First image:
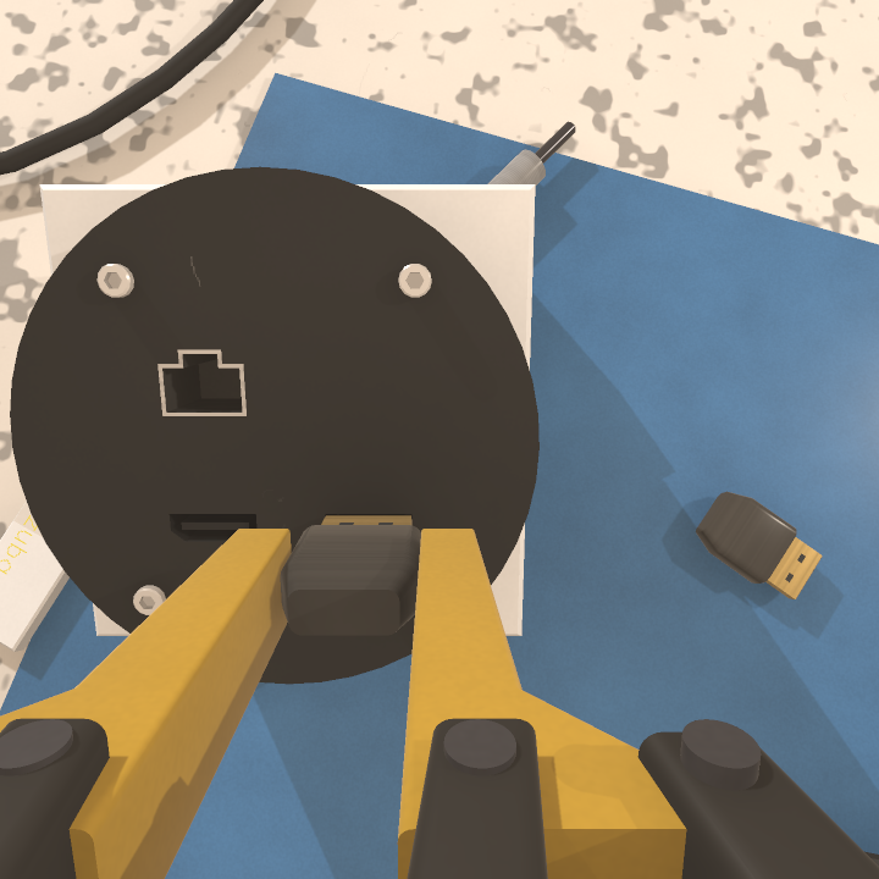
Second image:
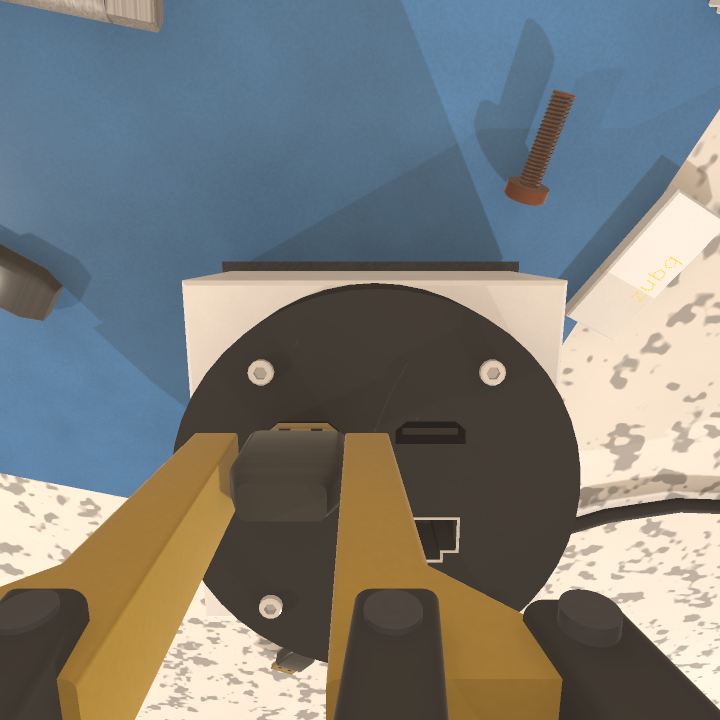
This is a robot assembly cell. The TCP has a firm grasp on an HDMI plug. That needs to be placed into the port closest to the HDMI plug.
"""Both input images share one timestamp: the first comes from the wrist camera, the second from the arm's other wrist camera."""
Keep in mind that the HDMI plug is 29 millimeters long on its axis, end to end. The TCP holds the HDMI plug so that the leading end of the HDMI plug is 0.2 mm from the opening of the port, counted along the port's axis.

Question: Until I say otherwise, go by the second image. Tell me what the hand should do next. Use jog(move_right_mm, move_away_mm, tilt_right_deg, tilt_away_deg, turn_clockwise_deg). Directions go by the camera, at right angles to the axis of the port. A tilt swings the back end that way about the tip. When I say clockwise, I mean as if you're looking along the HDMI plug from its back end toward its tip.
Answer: jog(0.1, 0.0, 0, 0, 0)
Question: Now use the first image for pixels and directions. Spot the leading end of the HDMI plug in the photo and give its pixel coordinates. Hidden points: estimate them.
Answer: [369, 528]
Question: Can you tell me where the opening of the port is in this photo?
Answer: [368, 527]
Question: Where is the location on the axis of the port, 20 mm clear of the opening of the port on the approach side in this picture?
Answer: [352, 580]
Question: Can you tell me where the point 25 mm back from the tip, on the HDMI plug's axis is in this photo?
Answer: [348, 597]
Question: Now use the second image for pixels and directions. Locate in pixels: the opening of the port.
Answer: [303, 432]
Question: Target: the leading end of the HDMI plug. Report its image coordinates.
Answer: [303, 433]
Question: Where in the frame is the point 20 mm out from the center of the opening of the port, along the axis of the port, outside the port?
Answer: [290, 475]
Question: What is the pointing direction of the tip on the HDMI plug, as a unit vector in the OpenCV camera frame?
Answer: [0.00, -0.21, 0.98]
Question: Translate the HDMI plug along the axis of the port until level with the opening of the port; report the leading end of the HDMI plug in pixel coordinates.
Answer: [303, 432]
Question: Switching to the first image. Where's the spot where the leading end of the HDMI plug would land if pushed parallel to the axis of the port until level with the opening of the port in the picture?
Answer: [369, 527]
